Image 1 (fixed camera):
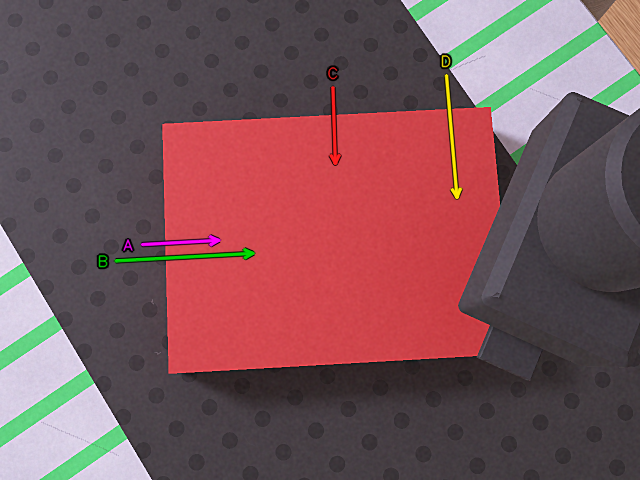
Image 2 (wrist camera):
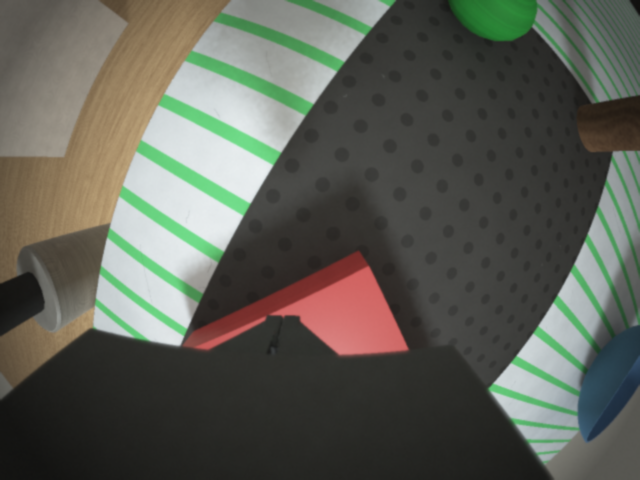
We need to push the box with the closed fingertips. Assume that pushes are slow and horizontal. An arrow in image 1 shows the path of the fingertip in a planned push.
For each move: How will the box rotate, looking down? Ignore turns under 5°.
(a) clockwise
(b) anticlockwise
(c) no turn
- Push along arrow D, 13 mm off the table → a
